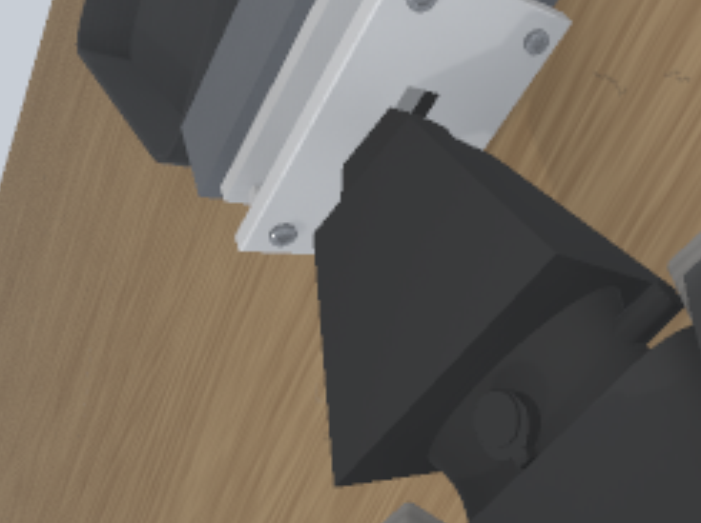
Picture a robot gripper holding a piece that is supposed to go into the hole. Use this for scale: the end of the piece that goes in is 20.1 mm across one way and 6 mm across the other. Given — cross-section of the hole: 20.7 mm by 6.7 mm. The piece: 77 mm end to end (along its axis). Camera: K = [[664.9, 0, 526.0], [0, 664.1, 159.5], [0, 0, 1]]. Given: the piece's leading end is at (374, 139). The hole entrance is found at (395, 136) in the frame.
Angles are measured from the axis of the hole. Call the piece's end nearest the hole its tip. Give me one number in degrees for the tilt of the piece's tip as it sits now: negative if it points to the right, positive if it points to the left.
+3°
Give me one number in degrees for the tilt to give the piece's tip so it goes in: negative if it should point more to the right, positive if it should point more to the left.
-3°
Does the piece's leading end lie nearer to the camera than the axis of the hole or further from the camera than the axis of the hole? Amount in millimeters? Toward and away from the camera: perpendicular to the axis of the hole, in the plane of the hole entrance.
6 mm nearer
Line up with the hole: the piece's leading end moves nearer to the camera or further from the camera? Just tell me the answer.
further
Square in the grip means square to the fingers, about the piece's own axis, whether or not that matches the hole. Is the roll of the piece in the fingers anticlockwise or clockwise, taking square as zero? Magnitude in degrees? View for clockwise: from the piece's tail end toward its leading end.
0 degrees
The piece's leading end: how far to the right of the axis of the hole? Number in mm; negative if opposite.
-3
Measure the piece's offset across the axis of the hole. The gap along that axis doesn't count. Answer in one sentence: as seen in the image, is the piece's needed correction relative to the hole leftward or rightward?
Its needed correction is rightward.
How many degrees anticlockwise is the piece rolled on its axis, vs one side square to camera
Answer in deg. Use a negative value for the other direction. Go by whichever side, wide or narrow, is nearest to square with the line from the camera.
+28
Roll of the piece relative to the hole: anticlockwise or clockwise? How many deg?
11 degrees clockwise
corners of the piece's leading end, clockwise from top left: (390, 107), (406, 114), (360, 170), (342, 164)
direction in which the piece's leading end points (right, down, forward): [-0.51, -0.63, 0.58]
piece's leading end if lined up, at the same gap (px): (405, 154)
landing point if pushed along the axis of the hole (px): (365, 121)
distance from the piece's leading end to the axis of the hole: 7 mm
